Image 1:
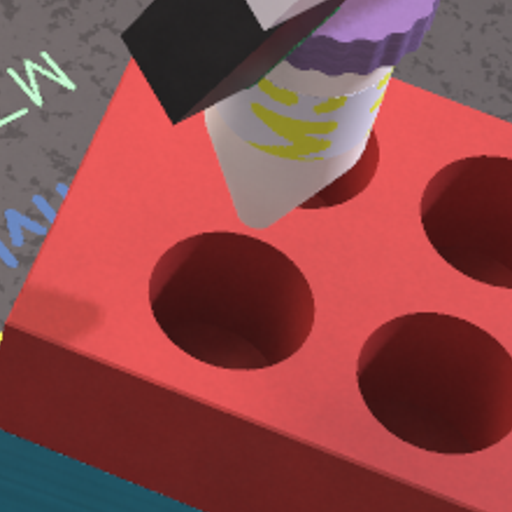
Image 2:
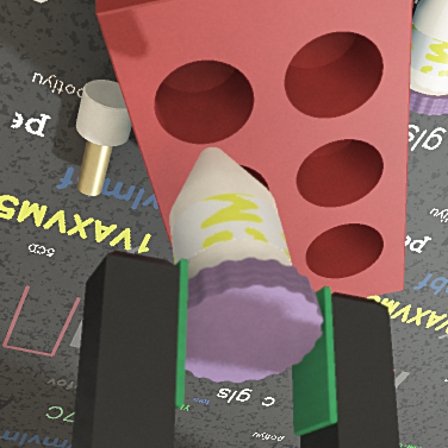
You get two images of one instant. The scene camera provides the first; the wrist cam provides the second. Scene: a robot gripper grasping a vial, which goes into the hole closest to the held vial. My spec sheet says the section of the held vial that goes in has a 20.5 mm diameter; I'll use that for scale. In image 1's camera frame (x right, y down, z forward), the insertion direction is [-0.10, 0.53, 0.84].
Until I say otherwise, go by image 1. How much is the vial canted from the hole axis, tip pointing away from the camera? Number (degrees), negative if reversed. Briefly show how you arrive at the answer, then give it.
Tip at (256, 212)
30 mm back along its center line: (305, 58)
If it were straight, that would be at (309, 61)
The difference has a component of 1.5 px farther from the camera
At about 6.29 px/mm, that's 1.5 / 6.29 = 0.2 mm
Its rear end leans asin(0.2 / 30) = 0° that way
So: 0

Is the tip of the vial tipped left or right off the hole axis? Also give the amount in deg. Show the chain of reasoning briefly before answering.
Tip at (256, 212)
30 mm back along its center line: (305, 58)
If it were straight, that would be at (309, 61)
The difference has a component of 4.6 px left
At about 8.34 px/mm, that's 4.6 / 8.34 = 0.6 mm
Its rear end leans asin(0.6 / 30) = 1° that way, so its tip points right
So: right, 1 degree

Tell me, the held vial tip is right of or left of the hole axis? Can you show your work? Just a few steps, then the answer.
Tip at (256, 212), hole at (231, 300)
Gap along the axis ≈ 19.2 mm
Pushed straight in, it lands at (225, 300)
Its miss has a component of 5.5 px left
Scale that way ≈ 7.54 px/mm
Offset = 5.5 / 7.54 = 0.7 mm
So: left
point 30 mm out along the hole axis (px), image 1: (281, 159)
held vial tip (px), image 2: (211, 157)
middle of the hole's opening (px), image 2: (204, 104)
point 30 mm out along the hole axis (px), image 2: (221, 193)
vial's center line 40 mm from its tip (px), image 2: (239, 302)
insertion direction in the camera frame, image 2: [-0.14, -0.74, 0.65]
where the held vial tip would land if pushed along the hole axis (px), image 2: (201, 102)

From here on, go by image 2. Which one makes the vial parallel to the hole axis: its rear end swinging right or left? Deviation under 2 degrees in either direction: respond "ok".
ok
